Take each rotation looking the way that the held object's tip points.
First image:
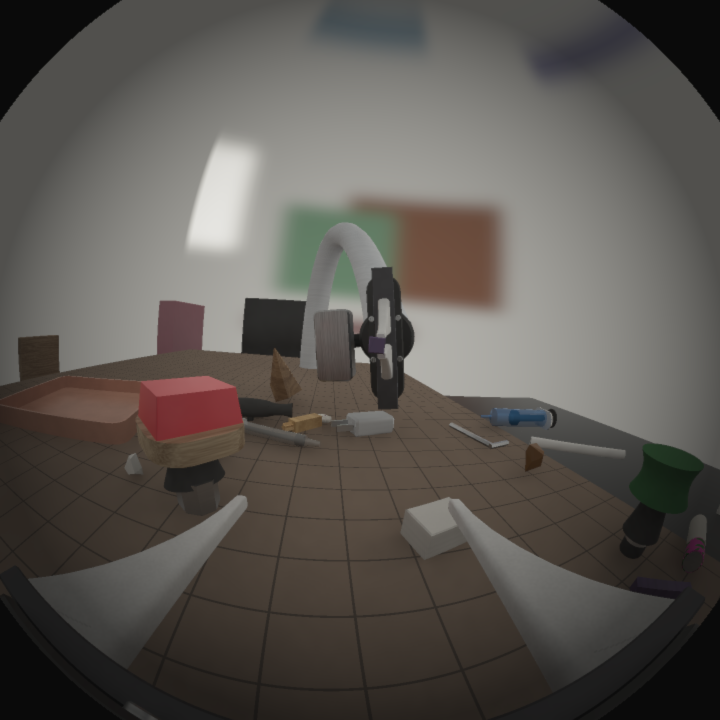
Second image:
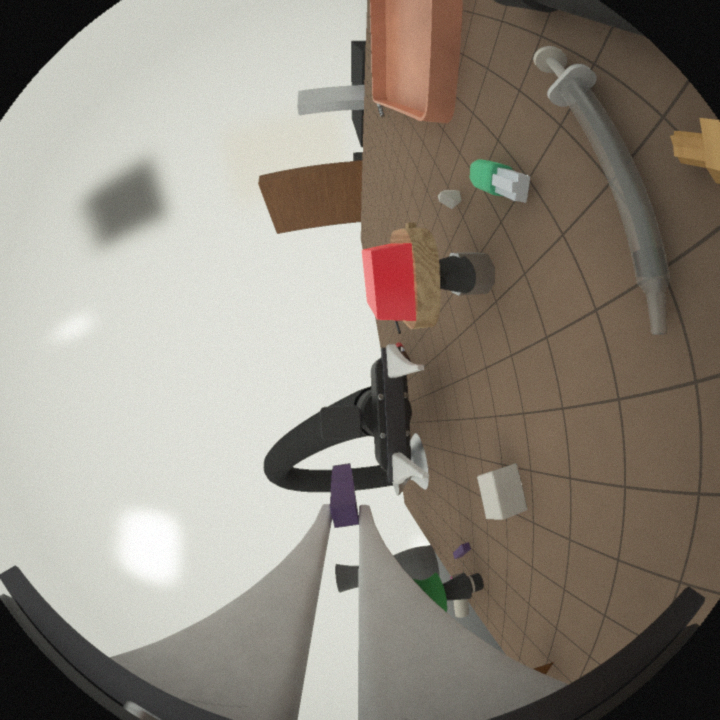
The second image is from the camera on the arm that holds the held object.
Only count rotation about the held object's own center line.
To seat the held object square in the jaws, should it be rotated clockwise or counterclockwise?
clockwise

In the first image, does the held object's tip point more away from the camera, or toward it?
toward
